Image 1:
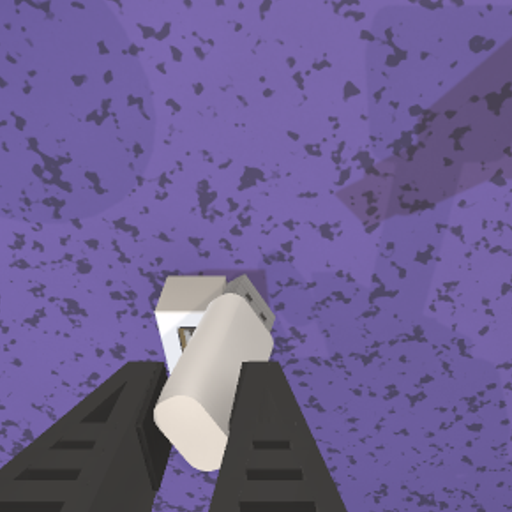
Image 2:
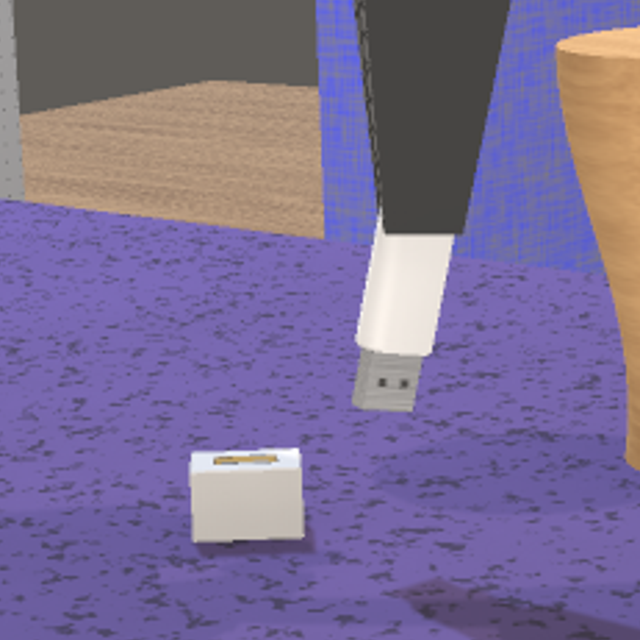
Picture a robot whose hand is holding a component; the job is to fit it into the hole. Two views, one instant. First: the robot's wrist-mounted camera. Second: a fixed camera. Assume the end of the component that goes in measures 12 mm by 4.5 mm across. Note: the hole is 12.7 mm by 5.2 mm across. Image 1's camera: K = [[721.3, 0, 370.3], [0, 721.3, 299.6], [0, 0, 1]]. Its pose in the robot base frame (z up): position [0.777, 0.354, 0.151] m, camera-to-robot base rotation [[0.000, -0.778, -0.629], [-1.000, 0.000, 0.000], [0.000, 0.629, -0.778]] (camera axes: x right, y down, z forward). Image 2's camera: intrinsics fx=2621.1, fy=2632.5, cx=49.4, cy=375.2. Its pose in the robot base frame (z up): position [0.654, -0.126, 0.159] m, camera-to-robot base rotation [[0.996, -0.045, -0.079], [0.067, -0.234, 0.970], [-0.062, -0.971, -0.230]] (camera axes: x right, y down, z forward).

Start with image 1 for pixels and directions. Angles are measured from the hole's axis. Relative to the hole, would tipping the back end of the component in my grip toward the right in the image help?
Yes
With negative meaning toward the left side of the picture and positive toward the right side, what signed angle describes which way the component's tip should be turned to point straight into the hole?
-6°
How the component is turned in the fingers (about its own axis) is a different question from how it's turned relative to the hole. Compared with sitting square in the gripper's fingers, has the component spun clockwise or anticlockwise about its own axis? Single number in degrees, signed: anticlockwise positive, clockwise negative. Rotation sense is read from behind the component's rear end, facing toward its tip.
30
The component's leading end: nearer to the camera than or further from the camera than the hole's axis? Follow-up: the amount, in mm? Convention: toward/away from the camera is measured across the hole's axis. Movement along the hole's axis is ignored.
32.3 mm nearer
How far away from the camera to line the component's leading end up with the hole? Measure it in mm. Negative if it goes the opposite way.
32.3
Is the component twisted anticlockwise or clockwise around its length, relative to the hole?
anticlockwise
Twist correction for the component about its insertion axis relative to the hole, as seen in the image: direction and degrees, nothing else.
clockwise 31°
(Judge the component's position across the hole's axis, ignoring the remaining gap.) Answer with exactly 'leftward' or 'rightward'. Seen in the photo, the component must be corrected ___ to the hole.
leftward
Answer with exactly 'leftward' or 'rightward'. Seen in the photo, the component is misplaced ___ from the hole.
rightward
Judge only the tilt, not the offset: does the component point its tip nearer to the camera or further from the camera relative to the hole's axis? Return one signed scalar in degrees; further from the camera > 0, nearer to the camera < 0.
11
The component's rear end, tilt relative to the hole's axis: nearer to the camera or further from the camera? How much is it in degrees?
11° nearer
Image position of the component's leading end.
(252, 299)
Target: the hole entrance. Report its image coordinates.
(192, 346)
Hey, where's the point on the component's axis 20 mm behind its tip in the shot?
(232, 346)
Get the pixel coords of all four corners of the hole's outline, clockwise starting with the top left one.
(178, 328), (198, 328), (206, 364), (186, 364)
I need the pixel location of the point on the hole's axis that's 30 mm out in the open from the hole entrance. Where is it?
(166, 437)
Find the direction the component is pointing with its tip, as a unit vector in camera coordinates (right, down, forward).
[0.04, -0.44, 0.90]
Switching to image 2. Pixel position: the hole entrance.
(245, 459)
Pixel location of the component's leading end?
(381, 408)
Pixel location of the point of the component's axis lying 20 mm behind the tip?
(400, 309)
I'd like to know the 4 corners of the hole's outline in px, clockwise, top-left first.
(214, 457), (275, 455), (276, 461), (214, 464)
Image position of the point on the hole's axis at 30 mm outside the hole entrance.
(238, 317)
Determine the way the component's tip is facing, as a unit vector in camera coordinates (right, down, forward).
[-0.16, 0.97, 0.20]
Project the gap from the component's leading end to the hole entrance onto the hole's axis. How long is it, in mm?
14.9 mm
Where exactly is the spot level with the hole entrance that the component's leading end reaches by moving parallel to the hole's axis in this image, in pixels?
(384, 480)
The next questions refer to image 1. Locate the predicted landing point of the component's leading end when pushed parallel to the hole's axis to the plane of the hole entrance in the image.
(260, 259)
